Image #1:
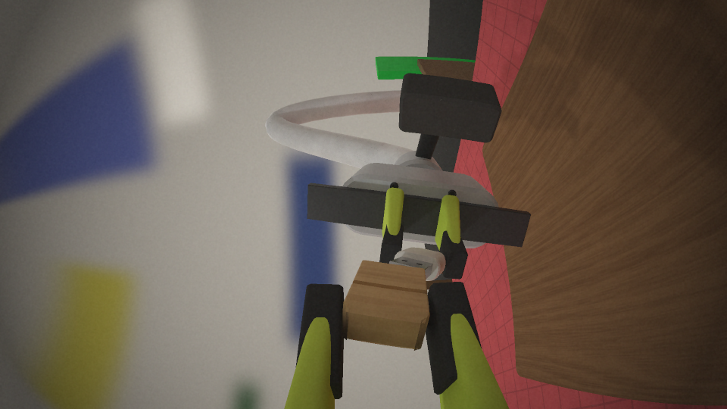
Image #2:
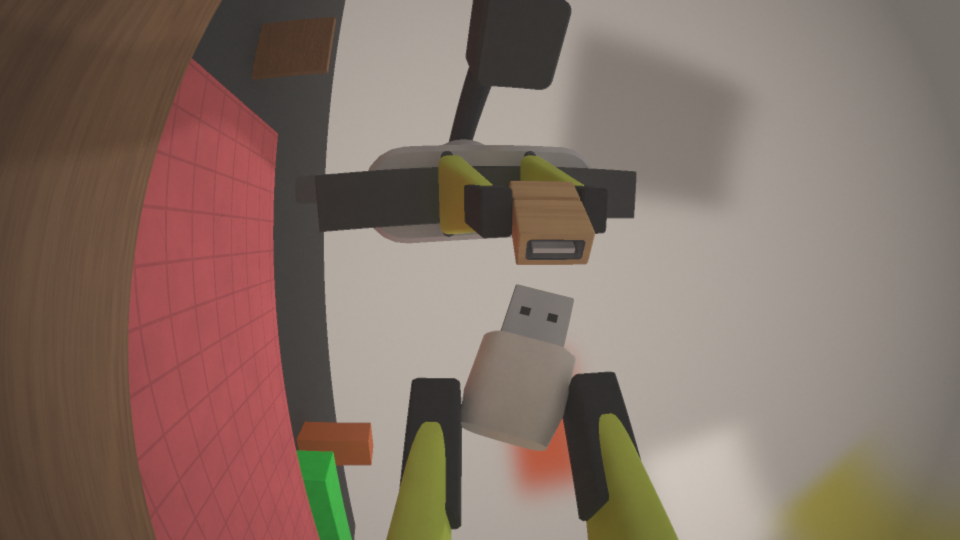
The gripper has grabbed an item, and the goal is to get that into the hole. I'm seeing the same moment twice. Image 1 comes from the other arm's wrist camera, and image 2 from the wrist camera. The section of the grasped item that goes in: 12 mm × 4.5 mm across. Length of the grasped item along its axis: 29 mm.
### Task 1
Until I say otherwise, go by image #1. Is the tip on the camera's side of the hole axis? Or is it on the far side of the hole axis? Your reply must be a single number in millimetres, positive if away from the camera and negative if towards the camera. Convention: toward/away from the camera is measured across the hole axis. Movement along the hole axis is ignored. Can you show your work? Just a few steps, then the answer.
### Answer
Image #1: tip at (405, 272), hole at (391, 279)
Image #2: tip at (543, 296), hole at (555, 249)
Let g be the gap along the axis, d the offset away from image #1's camera, and s the offset to the right in image #1
s ≈ 3.9 mm
In image #1 it looks 3.0 mm out along the axis: 0.44 g - 0.9 d + 0.05 s = 3.0
In image #2 it looks 8.5 mm out along the axis: 0.66 g + 0.69 d - 0.29 s = 8.5
Solving: g = 11.8 mm, d = 2.7 mm
So: 2.7
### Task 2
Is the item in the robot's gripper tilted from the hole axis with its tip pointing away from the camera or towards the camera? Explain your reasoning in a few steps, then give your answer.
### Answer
Tip at (405, 272)
20 mm back along its center line: (421, 262)
If it were straight, that would be at (406, 250)
The difference has a component of 9.0 px away from the camera
At about 2.43 px/mm, that's 9.0 / 2.43 = 3.7 mm
Its back end leans asin(3.7 / 20) = 11° that way, so its tip points towards the camera
So: towards
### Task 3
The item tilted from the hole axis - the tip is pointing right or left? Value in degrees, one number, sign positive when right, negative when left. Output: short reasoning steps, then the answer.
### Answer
Tip at (405, 272)
20 mm back along its center line: (421, 262)
If it were straight, that would be at (406, 250)
The difference has a component of 16.5 px right
At about 2.59 px/mm, that's 16.5 / 2.59 = 6.4 mm
Its back end leans asin(6.4 / 20) = 19° that way, so its tip points left
So: -19
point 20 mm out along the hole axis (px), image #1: (394, 254)
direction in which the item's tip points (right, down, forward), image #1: [-0.47, -0.02, -0.88]
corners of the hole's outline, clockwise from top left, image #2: (529, 241), (583, 241), (579, 257), (527, 258)
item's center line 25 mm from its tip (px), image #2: (509, 414)
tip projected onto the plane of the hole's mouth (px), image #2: (536, 258)
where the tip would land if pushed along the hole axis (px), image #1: (404, 289)
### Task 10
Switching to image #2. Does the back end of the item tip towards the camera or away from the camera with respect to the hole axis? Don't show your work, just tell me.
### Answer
away
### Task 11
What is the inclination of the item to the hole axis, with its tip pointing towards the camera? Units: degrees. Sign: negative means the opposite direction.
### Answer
4
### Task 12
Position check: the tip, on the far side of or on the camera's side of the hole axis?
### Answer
far side
